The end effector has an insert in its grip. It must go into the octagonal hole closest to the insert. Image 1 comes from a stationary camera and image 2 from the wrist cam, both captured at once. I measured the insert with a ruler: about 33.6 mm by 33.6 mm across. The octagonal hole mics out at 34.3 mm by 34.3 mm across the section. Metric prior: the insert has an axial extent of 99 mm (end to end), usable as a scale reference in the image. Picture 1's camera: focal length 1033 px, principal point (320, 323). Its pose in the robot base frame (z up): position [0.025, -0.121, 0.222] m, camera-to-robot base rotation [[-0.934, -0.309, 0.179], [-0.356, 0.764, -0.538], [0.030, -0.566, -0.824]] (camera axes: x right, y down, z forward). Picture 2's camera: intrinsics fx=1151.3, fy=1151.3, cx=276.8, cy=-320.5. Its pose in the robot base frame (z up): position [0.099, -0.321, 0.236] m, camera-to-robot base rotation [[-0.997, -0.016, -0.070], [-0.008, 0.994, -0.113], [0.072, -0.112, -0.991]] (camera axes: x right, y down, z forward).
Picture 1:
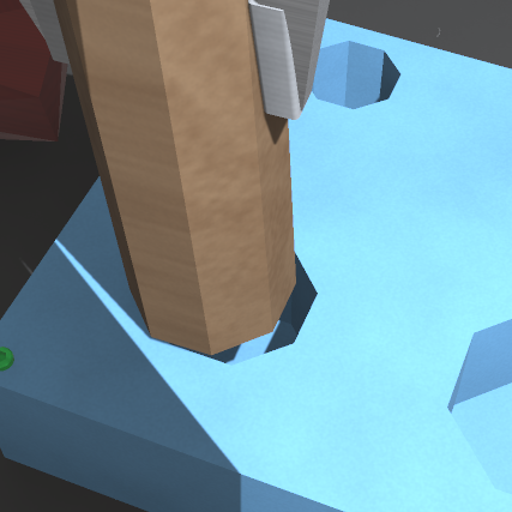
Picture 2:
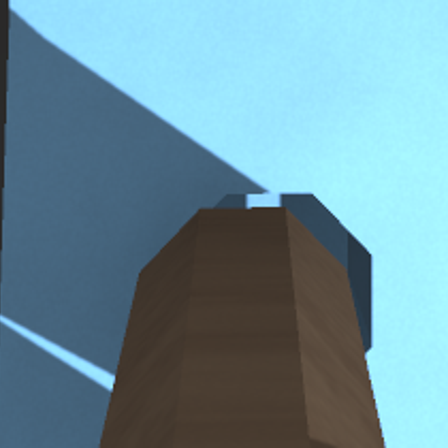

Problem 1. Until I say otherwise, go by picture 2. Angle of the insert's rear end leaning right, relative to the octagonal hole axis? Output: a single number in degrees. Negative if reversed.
-2
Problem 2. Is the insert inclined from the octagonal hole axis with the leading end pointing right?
yes
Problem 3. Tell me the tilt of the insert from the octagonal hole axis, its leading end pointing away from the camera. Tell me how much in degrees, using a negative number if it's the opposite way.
0
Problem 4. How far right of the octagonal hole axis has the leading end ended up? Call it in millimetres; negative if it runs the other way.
-4
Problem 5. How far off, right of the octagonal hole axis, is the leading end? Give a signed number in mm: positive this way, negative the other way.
-4
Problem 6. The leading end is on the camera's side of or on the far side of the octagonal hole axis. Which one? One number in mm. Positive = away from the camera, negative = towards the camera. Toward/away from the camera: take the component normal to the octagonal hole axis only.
1
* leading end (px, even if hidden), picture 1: (213, 289)
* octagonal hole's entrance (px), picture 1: (233, 293)
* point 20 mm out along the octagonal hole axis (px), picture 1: (229, 235)
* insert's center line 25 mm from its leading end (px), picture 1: (201, 213)
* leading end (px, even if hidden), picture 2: (243, 313)
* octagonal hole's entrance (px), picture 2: (268, 303)
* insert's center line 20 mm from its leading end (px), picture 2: (242, 372)
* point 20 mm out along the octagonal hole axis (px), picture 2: (277, 361)
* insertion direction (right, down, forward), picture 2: [-0.07, 0.11, 0.99]
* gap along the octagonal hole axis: 1 mm
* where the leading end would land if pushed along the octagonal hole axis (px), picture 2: (242, 310)
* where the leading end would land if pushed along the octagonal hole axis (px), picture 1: (213, 291)
